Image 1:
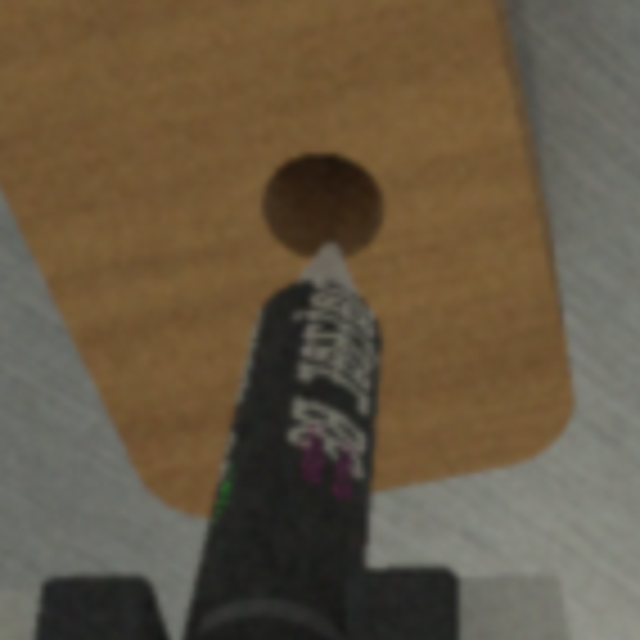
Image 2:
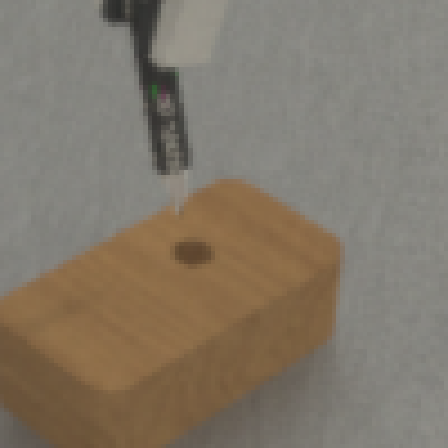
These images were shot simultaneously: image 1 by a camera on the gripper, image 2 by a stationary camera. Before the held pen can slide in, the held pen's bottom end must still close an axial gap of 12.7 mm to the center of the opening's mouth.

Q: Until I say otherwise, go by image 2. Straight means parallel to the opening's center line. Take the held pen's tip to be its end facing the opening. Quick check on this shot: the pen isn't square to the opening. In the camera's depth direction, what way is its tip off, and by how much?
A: Away from the camera, 8°
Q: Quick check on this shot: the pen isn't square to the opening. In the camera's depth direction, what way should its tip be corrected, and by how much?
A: Toward the camera, 8°
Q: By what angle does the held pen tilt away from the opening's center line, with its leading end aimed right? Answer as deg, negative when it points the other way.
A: 9
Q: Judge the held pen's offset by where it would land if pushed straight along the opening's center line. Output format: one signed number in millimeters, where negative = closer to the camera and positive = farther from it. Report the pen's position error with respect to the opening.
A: -1.1
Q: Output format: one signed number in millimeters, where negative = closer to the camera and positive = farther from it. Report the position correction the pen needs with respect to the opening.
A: 1.1
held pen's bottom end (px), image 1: (331, 247)
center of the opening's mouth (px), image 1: (323, 208)
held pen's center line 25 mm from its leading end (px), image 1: (313, 368)
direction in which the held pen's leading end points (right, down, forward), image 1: [-0.03, -0.58, 0.82]
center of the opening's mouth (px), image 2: (192, 252)
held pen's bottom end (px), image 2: (180, 217)
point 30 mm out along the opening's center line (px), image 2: (198, 162)
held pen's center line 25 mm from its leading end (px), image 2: (169, 148)
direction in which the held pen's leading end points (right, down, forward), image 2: [0.10, 0.69, 0.71]
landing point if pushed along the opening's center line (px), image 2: (178, 254)
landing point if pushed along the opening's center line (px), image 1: (333, 172)
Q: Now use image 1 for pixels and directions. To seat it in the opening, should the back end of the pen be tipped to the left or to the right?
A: right
